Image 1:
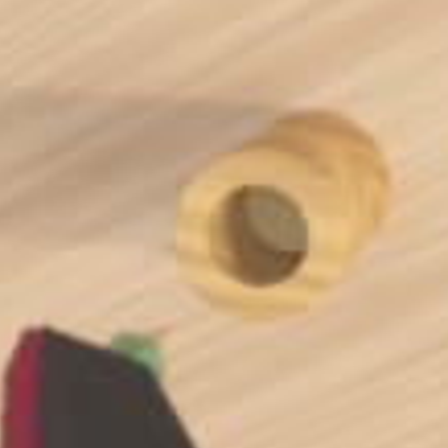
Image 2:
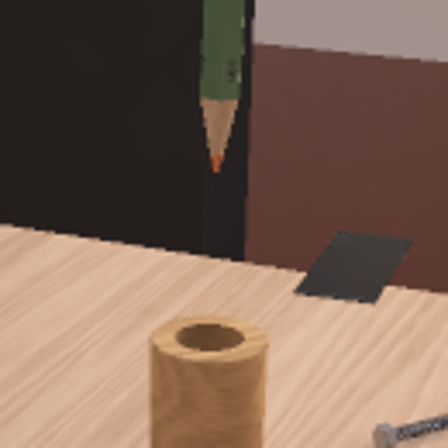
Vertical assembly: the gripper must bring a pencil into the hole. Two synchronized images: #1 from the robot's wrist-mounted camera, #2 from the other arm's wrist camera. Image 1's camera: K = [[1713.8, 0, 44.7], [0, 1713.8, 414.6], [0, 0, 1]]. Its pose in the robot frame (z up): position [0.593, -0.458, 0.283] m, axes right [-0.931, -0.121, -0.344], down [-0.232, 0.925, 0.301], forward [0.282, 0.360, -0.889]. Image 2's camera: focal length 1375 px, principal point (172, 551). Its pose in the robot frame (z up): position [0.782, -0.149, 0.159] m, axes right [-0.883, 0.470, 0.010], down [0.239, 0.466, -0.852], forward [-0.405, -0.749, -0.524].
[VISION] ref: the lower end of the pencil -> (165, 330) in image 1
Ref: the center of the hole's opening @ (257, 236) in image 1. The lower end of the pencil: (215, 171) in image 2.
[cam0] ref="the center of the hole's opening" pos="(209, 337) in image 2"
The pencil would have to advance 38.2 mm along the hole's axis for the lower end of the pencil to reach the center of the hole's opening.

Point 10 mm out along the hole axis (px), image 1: (241, 251)
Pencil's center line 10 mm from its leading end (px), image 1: (144, 352)
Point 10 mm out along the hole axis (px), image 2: (210, 294)
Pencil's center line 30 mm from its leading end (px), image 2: (224, 15)
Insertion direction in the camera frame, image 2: [-0.01, 0.85, 0.52]
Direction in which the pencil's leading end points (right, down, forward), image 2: [-0.04, 0.85, 0.52]
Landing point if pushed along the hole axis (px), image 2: (211, 346)
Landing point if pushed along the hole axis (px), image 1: (237, 264)

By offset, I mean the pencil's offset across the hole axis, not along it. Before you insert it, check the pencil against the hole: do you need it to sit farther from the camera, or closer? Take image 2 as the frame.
Farther

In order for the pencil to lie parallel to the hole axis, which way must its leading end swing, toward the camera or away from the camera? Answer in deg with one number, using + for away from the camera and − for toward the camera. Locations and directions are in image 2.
0
